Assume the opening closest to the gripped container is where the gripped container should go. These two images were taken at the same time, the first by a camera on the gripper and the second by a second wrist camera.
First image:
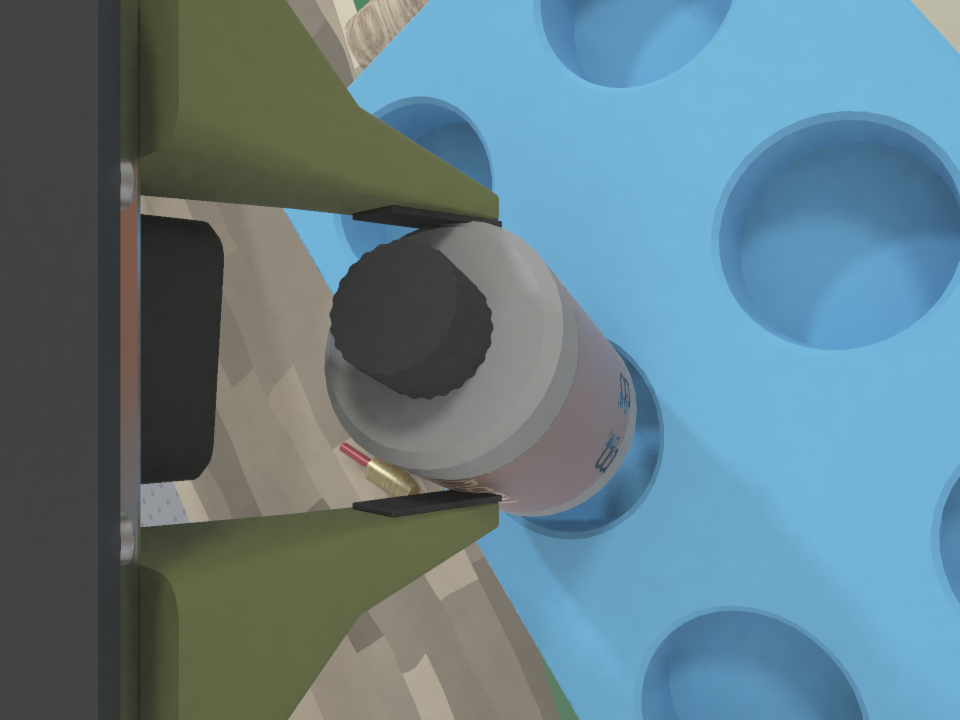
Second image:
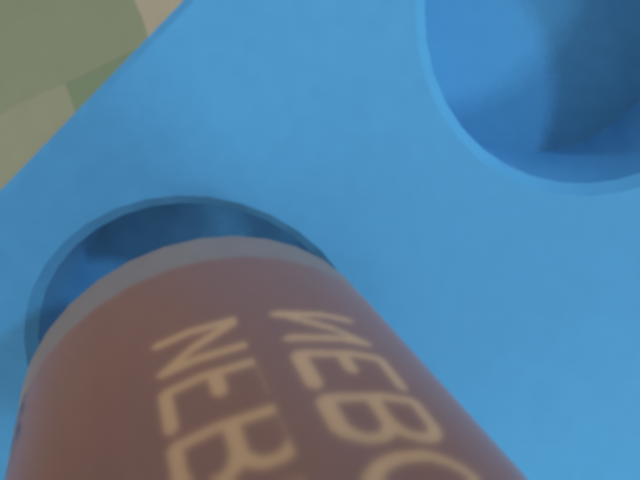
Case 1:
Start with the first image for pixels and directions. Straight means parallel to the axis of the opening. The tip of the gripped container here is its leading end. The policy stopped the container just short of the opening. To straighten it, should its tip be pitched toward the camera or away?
Its tip should be pitched toward the camera.
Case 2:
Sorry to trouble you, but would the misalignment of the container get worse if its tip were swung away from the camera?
Yes
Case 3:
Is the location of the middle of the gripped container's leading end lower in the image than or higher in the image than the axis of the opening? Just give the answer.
Higher
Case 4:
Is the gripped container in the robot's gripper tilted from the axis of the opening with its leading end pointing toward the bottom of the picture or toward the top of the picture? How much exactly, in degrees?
Down, 16.5°
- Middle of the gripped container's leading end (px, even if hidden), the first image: (539, 417)
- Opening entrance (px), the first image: (561, 433)
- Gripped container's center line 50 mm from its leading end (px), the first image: (423, 329)
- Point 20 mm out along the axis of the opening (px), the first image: (515, 441)
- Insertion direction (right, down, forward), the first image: [0.48, 0.00, 0.88]
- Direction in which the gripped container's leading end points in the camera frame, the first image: [0.38, 0.30, 0.87]
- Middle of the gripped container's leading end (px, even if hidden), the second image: (215, 389)
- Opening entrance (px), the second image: (196, 357)
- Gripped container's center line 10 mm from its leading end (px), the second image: (234, 452)
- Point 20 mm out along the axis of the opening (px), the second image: (160, 474)
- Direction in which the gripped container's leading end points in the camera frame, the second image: [-0.34, -0.37, 0.86]
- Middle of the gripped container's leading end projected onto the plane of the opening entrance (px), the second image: (224, 349)
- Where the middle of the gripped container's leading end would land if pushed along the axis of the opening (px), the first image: (558, 415)
